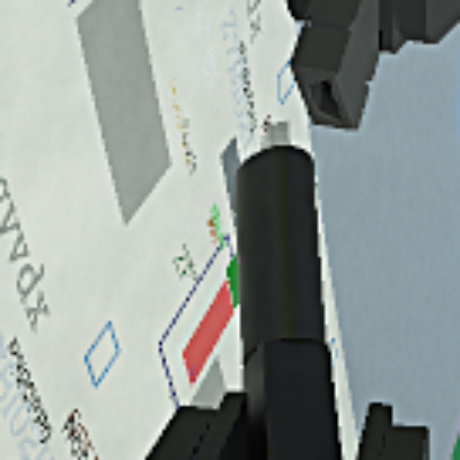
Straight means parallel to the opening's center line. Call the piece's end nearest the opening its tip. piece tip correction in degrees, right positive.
18

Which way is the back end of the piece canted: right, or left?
It's canted right.

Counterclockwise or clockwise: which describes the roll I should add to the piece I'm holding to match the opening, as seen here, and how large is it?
Counterclockwise, 26°.

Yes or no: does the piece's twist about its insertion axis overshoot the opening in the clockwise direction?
Yes

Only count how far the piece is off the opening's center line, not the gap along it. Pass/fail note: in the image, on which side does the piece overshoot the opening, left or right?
Left

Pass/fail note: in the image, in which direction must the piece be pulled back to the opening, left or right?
Right

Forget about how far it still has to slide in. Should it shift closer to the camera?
Yes

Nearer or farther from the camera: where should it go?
nearer
